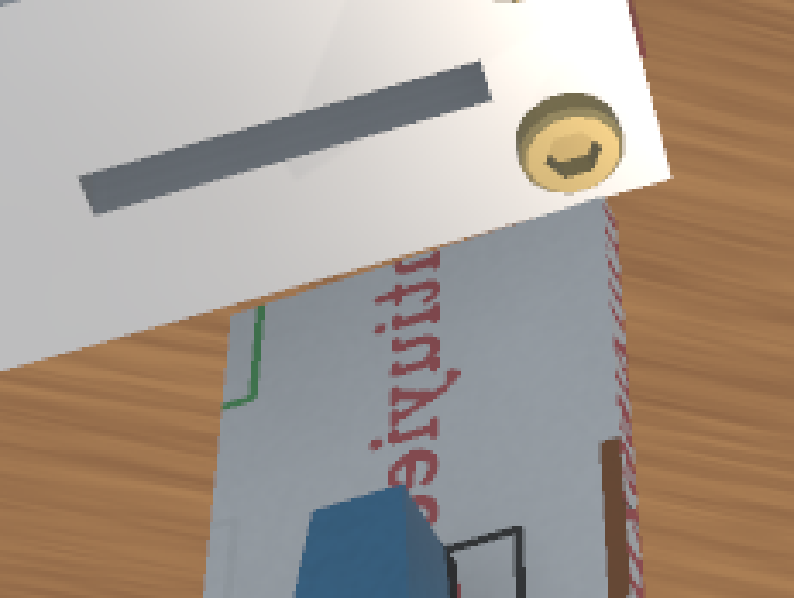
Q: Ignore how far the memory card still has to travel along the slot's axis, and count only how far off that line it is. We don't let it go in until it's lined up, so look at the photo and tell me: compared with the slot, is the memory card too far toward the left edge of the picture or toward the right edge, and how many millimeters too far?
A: Toward the right edge, 6.5 mm
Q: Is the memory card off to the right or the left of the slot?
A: It's off to the right.
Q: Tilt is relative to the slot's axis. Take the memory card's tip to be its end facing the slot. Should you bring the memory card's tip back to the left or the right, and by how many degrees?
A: The left, 9°
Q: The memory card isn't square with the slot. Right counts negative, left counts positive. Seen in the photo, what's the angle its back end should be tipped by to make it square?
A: -9°
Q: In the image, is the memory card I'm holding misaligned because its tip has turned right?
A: Yes
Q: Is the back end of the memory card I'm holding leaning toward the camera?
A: No.
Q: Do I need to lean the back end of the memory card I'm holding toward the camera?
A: Yes.
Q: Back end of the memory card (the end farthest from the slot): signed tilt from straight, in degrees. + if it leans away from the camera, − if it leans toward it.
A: 2°
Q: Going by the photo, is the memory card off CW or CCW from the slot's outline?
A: It's off 10° CCW.
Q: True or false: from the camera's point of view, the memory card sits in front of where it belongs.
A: False
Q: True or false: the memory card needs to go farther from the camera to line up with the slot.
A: False
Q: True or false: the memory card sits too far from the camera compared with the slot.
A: True
